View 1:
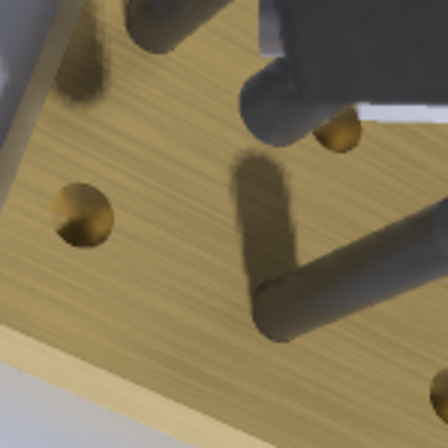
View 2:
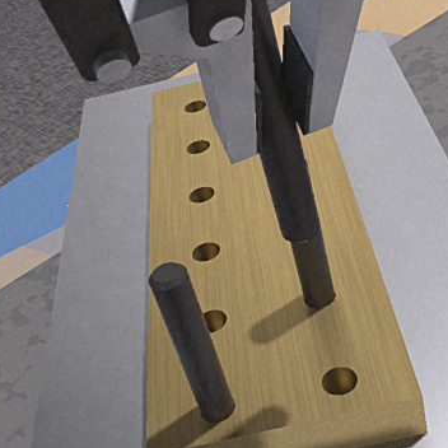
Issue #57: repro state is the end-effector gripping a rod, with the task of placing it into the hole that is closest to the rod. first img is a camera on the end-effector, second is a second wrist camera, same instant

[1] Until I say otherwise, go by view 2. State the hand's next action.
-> Move the rod 1 mm right and 3 mm towards the camera. Then push it straight in.
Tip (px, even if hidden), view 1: [268, 113]
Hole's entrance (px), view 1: [82, 215]
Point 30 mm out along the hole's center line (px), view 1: [187, 144]
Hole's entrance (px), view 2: [339, 380]
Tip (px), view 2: [302, 233]
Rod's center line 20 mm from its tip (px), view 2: [281, 154]
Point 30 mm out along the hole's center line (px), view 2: [318, 288]
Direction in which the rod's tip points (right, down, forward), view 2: [0.22, 0.76, 0.61]
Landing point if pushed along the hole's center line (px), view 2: [334, 372]
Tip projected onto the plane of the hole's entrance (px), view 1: [103, 219]
